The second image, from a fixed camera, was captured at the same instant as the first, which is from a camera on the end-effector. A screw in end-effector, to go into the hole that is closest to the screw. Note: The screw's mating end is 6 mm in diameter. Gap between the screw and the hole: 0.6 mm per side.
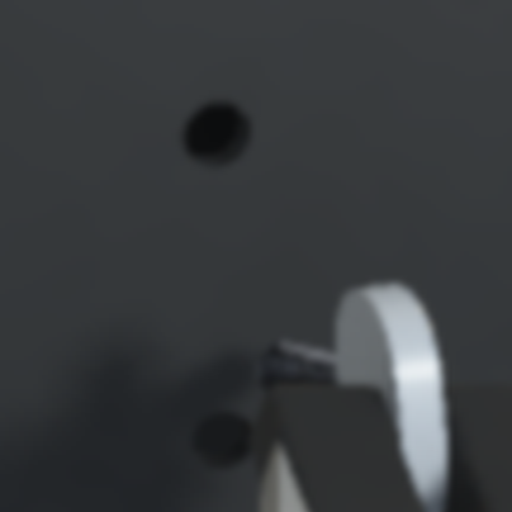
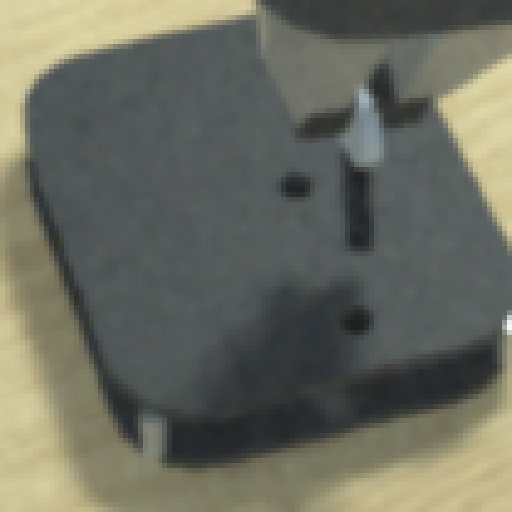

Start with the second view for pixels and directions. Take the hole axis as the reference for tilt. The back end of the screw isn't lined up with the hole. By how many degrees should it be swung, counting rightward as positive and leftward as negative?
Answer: +6°
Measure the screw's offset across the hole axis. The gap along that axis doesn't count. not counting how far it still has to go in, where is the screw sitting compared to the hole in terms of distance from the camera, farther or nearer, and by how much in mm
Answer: farther, 12.4 mm
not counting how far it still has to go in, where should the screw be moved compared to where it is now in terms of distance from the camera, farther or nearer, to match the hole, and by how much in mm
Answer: nearer, 12.4 mm
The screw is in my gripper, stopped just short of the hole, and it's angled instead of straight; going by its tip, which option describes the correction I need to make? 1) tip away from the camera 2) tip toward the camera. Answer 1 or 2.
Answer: 1
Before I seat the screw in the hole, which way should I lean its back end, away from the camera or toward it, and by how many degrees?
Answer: Toward the camera, by 15 degrees.
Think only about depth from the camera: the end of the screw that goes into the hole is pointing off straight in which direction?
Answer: Toward the camera
